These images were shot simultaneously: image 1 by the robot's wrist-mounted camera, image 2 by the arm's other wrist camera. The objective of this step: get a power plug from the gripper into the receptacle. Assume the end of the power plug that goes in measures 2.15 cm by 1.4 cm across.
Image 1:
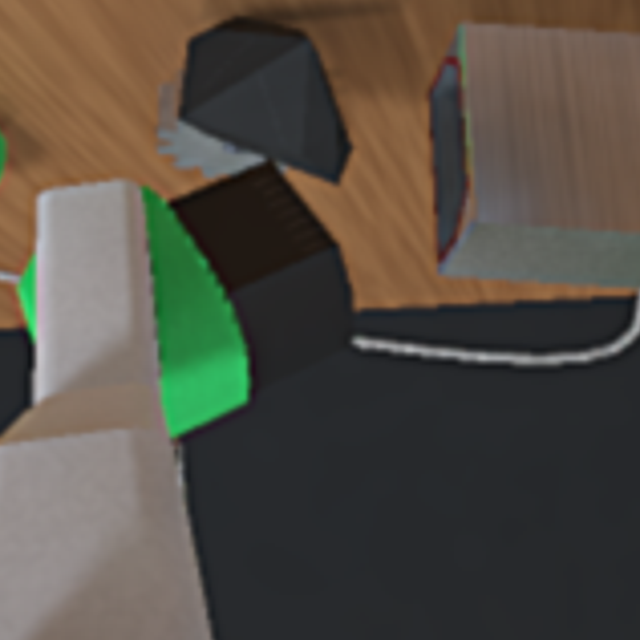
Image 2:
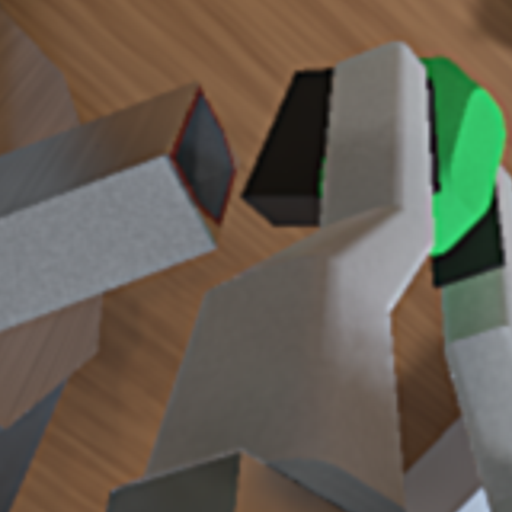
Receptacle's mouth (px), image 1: (447, 150)
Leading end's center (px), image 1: (306, 239)
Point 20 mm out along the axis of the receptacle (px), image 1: (281, 139)
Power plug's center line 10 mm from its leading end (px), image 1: (229, 274)
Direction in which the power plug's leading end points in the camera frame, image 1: [0.90, -0.34, 0.27]
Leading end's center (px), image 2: (293, 155)
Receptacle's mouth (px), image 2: (207, 158)
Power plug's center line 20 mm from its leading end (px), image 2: (403, 153)
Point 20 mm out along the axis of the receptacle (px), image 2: (320, 115)
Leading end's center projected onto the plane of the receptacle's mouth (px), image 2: (190, 195)
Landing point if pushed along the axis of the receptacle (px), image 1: (451, 249)
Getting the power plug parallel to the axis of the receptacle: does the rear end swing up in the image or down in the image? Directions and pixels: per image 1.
Up
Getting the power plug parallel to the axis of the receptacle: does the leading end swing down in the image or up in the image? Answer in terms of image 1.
Down
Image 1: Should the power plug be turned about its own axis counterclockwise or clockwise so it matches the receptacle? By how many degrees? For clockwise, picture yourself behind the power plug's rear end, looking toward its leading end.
22 deg clockwise
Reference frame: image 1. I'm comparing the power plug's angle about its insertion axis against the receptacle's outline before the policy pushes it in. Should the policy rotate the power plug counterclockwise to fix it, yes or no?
No.
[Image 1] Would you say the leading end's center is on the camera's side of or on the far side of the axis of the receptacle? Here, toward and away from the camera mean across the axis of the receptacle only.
Camera's side
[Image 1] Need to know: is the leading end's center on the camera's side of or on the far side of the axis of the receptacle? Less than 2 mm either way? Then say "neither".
Camera's side
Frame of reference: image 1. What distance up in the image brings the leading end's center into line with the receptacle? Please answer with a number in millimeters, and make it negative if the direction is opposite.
11.5
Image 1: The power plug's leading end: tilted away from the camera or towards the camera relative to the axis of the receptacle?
Away
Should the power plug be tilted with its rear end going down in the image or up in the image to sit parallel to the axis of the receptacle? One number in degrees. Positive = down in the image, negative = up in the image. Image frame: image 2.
-14
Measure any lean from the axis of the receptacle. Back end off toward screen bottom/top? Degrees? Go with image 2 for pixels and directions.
Toward screen bottom, 14°
